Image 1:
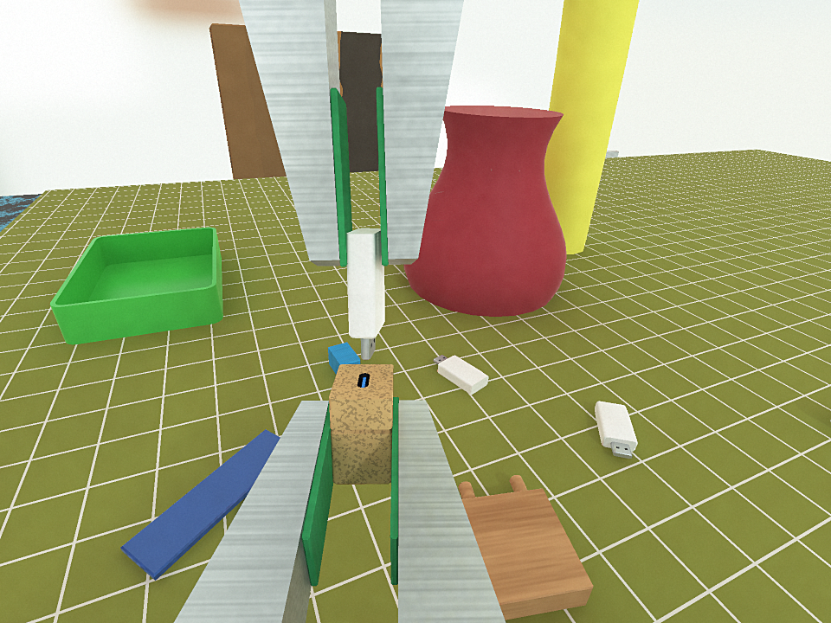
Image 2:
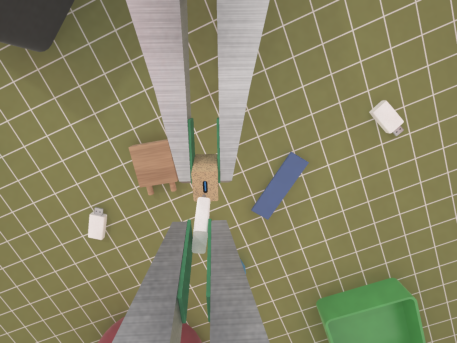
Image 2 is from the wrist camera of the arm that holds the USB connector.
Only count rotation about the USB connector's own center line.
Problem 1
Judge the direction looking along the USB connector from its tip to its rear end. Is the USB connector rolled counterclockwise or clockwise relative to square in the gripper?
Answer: counterclockwise
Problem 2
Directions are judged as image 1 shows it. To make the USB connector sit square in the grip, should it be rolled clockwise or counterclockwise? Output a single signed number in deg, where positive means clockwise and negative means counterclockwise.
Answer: -8
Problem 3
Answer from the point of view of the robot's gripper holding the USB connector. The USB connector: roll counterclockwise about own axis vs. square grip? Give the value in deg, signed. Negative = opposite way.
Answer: -8
